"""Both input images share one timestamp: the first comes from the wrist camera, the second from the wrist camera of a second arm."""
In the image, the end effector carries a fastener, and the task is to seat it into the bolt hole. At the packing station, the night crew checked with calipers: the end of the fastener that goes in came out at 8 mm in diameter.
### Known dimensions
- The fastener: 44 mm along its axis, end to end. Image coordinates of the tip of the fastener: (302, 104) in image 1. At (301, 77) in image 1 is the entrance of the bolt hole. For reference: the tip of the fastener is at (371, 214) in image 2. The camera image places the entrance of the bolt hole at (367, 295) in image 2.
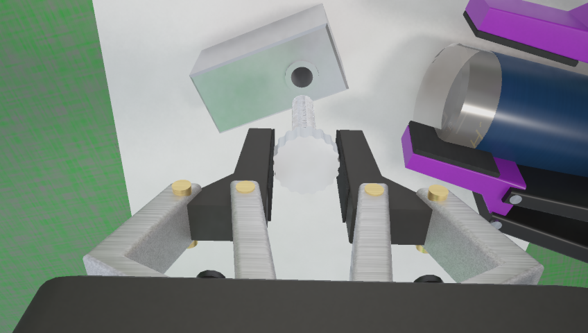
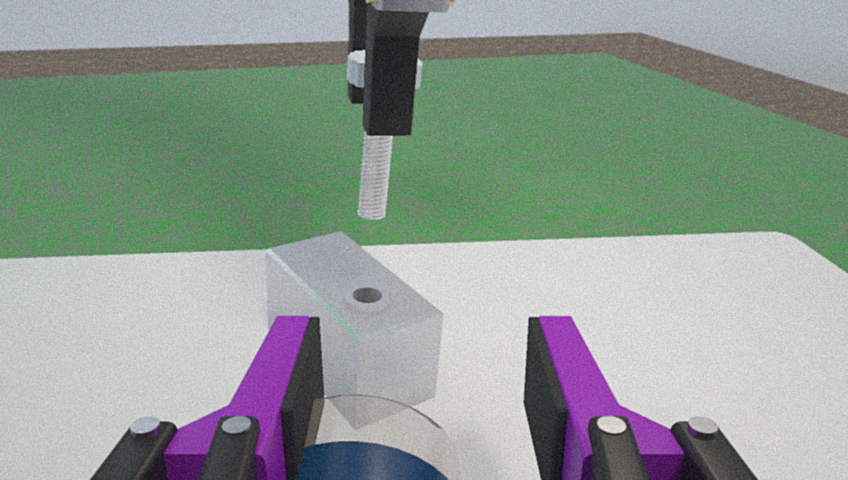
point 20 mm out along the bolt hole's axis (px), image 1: (302, 97)
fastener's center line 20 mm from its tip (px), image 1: (303, 128)
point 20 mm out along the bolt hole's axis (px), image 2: (369, 236)
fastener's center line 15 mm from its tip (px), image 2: (375, 165)
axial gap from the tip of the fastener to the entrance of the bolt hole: 26.9 mm
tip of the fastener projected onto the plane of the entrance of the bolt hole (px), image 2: (368, 294)
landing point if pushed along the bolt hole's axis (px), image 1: (301, 76)

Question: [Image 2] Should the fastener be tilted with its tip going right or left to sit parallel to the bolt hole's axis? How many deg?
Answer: 2° right

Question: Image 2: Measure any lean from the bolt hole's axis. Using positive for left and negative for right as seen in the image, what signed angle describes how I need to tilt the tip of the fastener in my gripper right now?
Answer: -2°

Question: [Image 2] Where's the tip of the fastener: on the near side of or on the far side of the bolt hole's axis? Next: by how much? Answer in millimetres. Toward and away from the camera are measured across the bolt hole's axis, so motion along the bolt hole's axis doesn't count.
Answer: 0.3 mm to the far side
